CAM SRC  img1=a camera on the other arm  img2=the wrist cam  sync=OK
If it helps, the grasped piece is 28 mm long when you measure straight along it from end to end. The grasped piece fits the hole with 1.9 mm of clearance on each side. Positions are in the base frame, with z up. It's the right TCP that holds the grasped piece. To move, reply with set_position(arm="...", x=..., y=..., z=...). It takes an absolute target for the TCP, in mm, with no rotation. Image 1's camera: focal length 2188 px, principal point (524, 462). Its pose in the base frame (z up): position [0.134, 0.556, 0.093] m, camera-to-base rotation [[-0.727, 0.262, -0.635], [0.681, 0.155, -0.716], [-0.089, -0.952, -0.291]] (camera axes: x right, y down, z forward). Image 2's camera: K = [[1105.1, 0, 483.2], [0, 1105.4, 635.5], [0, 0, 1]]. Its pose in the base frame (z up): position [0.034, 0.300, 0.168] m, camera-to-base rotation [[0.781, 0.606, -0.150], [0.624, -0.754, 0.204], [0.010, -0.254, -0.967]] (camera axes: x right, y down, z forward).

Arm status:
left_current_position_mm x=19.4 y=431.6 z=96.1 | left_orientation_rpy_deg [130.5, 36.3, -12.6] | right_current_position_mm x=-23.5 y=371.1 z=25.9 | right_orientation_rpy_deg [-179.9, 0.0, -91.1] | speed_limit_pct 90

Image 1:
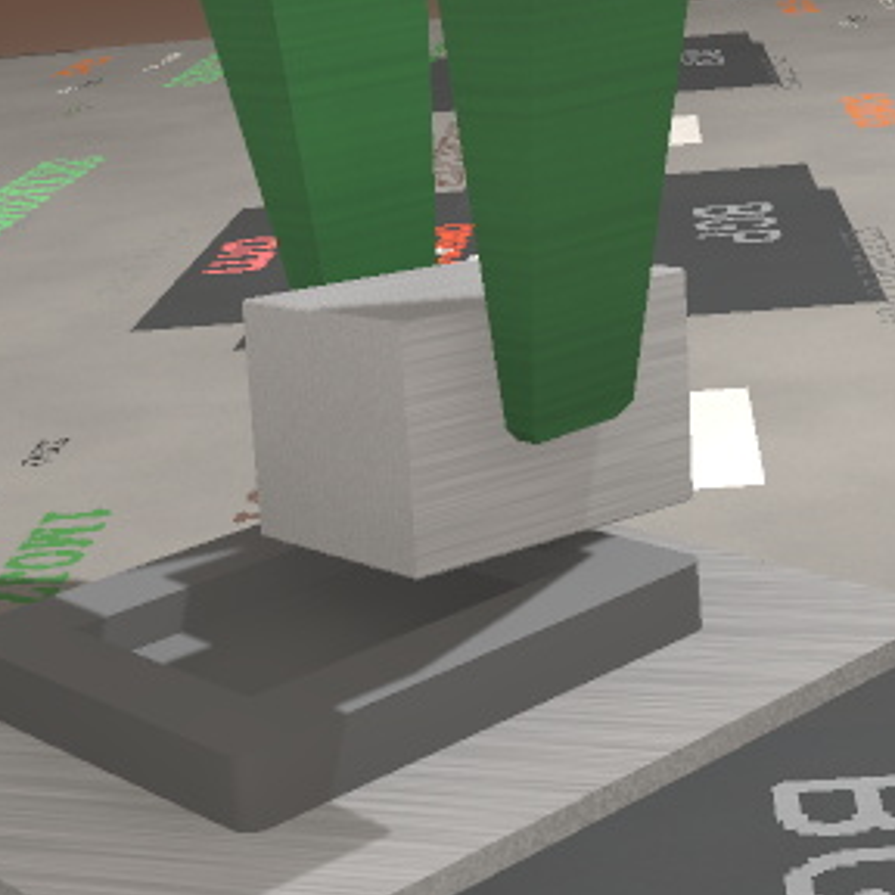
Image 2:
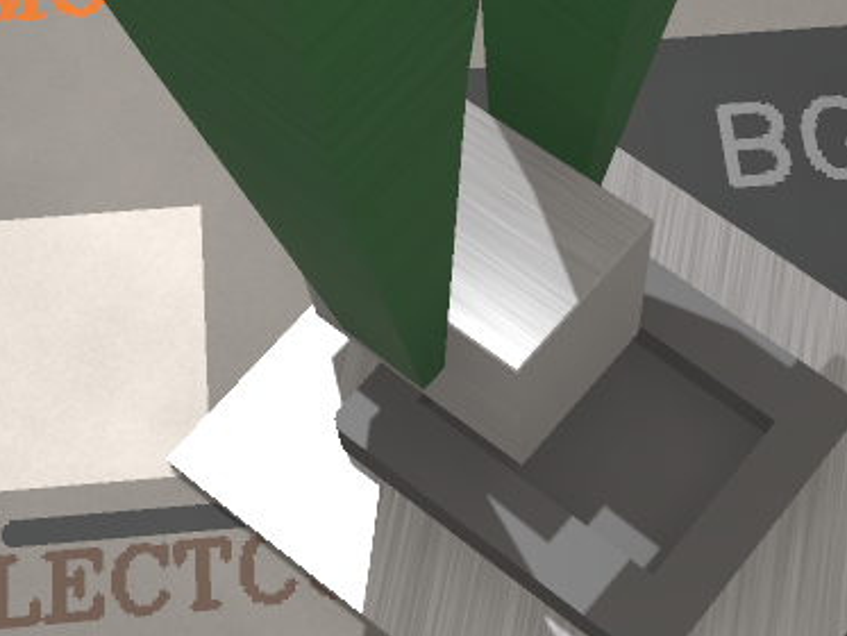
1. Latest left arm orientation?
[130.5, 36.3, -12.6]
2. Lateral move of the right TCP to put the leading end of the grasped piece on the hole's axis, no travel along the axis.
set_position(arm="right", x=-0.3, y=372.1, z=25.9)
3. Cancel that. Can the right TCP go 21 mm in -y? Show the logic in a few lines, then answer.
Now at x=-23.5 y=371.1 z=25.9
Move by x=0.0 y=-21.0 z=0.0
x: -23.5 + 0.0 = -23.5
y: 371.1 - 21.0 = 350.1
z: 25.9 + 0.0 = 25.9
=> set_position(arm="right", x=-23.5, y=350.1, z=25.9)
